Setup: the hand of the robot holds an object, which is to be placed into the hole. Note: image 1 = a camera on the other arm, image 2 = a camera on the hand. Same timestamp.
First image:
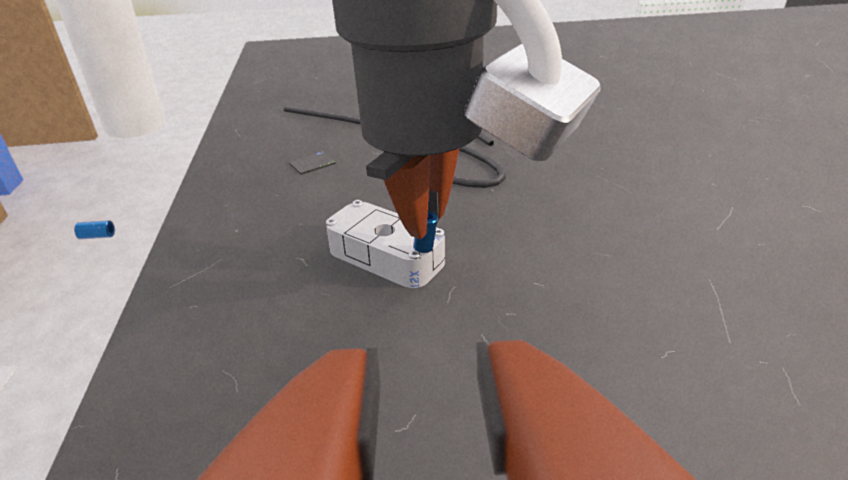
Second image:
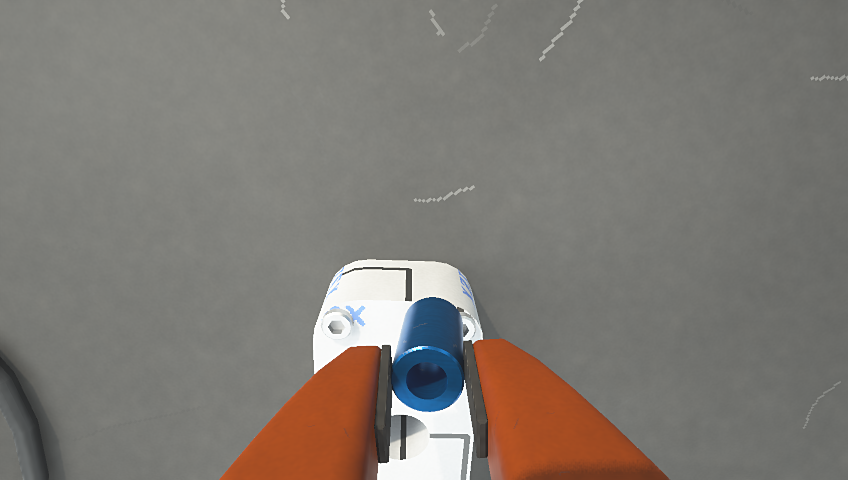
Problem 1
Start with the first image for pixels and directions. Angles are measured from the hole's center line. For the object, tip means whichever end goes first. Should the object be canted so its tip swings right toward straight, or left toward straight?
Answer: Right
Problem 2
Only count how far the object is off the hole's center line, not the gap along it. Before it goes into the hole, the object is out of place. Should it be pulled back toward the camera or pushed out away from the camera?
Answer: Pushed out
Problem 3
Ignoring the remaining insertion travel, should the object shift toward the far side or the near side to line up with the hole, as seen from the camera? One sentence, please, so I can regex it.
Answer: It should shift toward the far side.
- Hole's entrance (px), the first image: (384, 230)
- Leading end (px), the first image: (423, 247)
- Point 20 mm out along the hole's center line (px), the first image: (382, 202)
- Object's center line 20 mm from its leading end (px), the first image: (427, 218)
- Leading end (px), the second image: (433, 324)
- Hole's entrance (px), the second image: (400, 437)
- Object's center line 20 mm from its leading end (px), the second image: (427, 377)
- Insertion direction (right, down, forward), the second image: [-0.02, -0.36, 0.93]
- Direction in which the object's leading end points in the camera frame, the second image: [0.07, -0.26, 0.96]
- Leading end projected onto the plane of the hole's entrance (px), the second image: (432, 315)
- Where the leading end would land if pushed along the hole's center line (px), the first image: (423, 252)
